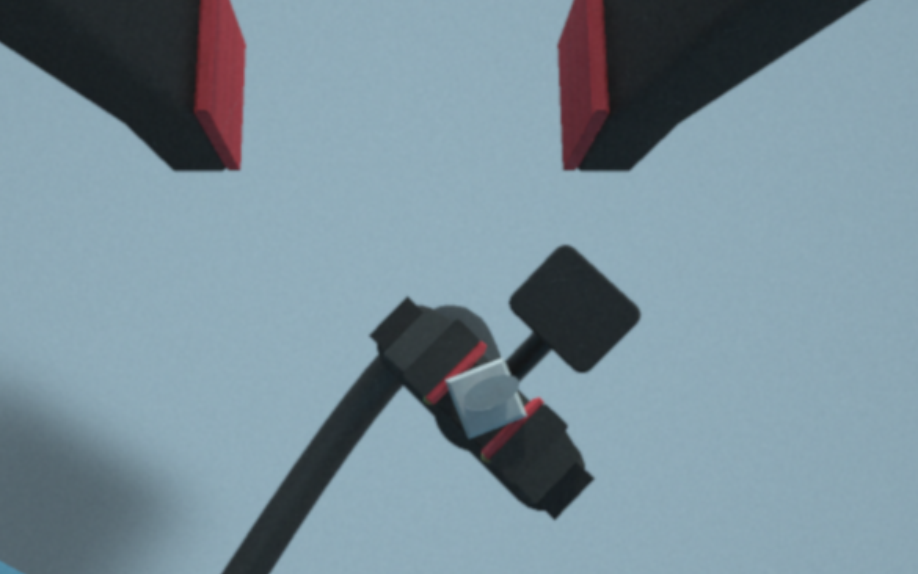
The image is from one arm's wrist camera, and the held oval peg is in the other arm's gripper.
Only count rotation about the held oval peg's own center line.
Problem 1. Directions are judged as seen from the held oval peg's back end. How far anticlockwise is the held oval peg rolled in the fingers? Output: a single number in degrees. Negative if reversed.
24
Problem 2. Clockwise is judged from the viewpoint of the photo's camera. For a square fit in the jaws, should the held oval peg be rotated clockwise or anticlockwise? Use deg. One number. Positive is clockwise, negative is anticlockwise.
-24
